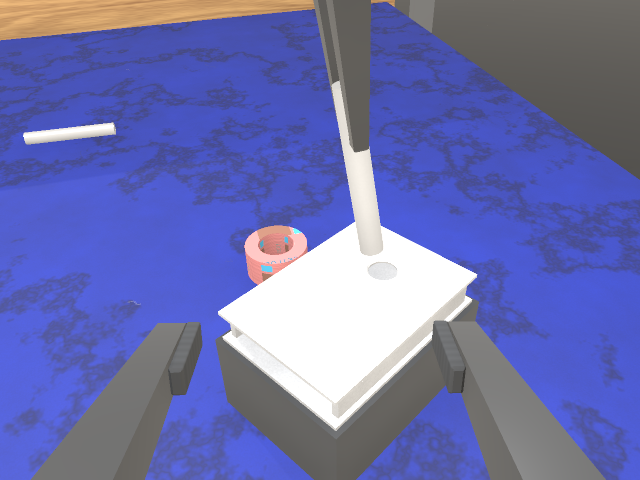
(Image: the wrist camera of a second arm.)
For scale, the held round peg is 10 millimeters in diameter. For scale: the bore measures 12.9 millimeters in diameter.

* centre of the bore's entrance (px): [382, 269]
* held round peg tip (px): [371, 248]
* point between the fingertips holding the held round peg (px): [352, 136]
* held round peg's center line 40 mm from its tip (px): [358, 164]
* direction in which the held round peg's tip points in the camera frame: [0.18, 0.81, 0.56]
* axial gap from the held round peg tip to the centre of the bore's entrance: 13.3 mm
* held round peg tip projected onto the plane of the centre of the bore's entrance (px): [370, 272]
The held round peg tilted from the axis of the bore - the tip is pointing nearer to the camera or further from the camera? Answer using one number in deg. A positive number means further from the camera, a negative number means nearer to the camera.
-2
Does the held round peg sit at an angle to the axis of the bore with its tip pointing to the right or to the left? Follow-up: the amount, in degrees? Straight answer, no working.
right, 9 degrees
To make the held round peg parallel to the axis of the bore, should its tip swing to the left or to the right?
left
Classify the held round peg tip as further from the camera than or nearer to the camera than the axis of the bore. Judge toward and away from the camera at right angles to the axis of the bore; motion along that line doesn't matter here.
nearer
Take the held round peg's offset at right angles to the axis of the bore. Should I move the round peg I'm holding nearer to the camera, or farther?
I should move it farther.
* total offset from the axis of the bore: 5.8 mm
